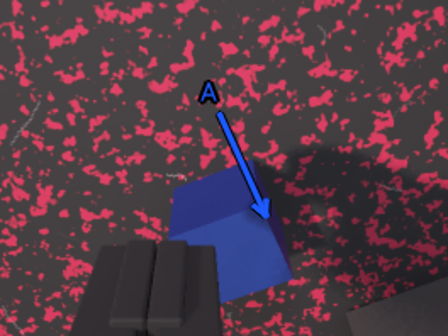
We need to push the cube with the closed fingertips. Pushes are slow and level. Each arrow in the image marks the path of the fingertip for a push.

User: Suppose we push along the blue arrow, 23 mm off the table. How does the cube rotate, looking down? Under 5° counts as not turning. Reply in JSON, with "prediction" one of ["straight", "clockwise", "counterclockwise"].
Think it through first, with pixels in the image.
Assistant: The push goes from [219, 114] to [265, 215].
In the image, it goes mostly down.
The center of mass is at [230, 231]. Projected to the push's height, it's at [231, 244].
The push's line passes right of the center of mass.
Pushing down, right of the center of mass, turns it clockwise.
Answer: {"prediction": "clockwise"}
